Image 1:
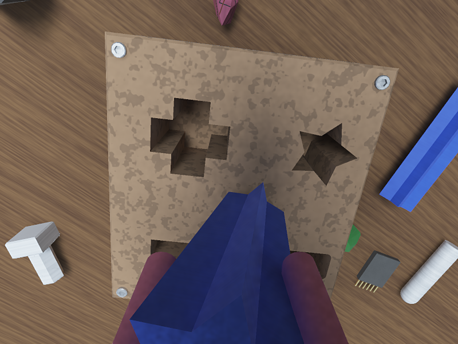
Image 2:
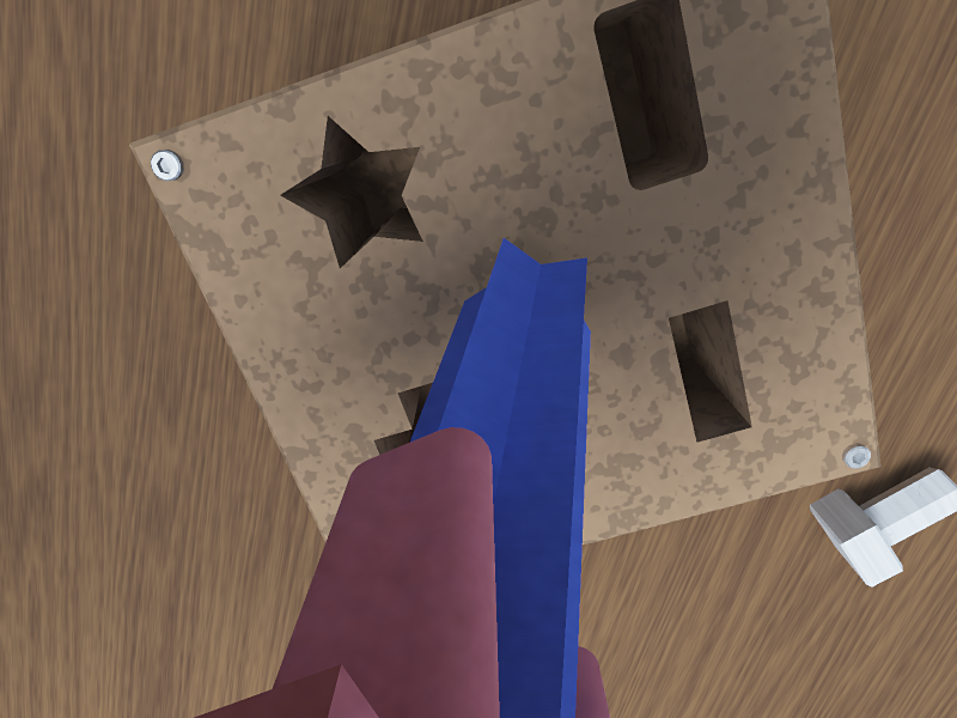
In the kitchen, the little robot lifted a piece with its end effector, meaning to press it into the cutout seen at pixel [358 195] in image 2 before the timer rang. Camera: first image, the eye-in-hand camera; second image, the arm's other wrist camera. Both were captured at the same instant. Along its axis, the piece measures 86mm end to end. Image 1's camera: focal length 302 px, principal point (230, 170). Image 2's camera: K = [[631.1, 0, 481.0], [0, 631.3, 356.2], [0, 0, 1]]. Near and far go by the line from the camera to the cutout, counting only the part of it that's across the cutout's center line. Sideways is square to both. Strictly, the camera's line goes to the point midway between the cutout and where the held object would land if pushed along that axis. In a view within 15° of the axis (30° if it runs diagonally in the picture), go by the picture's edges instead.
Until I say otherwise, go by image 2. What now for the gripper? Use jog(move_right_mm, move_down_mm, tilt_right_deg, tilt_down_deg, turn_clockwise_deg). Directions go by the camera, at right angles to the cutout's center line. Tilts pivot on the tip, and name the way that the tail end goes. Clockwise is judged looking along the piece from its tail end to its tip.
jog(-31.0, -16.9, 9, -13, 7)
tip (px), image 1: (252, 210)
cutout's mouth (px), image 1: (323, 154)
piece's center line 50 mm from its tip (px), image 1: (239, 261)
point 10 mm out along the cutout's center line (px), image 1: (331, 162)
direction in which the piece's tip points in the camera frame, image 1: [0.14, -0.11, 0.98]
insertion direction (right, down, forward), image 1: [0.00, -0.35, 0.94]
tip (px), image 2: (532, 298)
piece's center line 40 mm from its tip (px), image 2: (501, 449)
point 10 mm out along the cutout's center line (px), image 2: (347, 202)
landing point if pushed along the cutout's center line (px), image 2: (529, 287)
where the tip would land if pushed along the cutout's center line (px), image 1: (251, 201)
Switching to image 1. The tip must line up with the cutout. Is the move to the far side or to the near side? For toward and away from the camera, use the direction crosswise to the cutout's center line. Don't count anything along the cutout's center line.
near side
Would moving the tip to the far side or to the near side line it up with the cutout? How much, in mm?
near side, 6.6 mm
